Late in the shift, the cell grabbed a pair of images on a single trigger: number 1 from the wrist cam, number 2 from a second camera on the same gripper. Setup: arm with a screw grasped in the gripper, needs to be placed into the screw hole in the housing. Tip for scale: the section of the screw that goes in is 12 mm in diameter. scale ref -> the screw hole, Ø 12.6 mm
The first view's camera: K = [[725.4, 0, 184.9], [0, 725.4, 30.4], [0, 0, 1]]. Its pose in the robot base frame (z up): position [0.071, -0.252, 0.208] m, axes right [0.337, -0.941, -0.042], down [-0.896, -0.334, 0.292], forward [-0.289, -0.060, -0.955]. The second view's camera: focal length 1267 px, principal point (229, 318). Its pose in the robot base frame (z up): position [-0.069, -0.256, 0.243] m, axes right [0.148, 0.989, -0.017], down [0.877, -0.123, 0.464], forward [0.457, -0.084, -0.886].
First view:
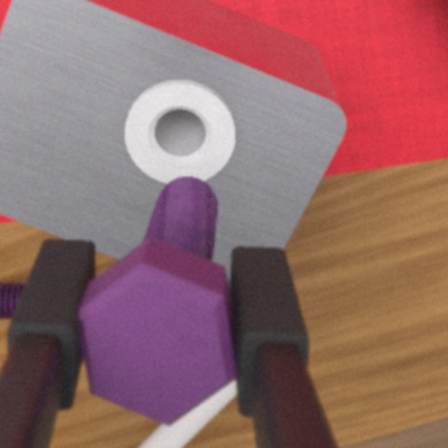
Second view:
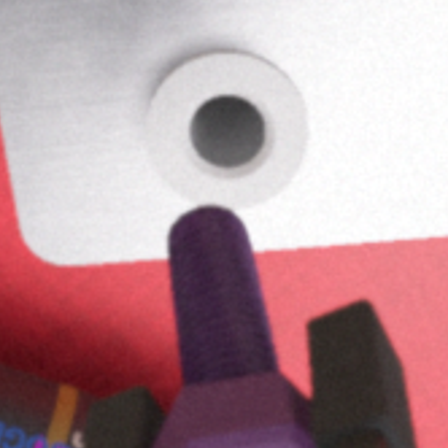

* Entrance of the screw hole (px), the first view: (179, 135)
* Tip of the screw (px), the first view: (187, 204)
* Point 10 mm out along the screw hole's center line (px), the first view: (177, 154)
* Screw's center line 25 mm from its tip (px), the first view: (175, 258)
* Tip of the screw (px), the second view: (207, 238)
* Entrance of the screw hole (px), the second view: (227, 134)
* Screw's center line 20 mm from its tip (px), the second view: (222, 324)
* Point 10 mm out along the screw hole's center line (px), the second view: (226, 156)
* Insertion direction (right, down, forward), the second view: [0.02, -0.46, 0.89]
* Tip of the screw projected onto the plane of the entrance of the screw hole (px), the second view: (214, 152)
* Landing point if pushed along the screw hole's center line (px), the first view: (193, 129)
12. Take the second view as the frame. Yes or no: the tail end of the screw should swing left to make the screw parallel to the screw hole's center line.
Yes
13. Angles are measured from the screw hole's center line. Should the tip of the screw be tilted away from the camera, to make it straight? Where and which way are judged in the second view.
Yes
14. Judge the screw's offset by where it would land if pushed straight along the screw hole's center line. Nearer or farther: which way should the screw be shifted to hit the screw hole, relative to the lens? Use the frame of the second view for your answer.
Nearer
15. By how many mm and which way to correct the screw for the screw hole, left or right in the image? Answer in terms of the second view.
2 mm right
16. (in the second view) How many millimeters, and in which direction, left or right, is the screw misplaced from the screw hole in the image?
2 mm, left
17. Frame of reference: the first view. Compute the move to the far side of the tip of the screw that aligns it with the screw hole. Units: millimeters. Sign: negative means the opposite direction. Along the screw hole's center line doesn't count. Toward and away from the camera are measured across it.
2
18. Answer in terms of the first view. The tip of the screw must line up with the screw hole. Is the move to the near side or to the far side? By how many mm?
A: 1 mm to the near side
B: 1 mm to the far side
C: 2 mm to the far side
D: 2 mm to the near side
C
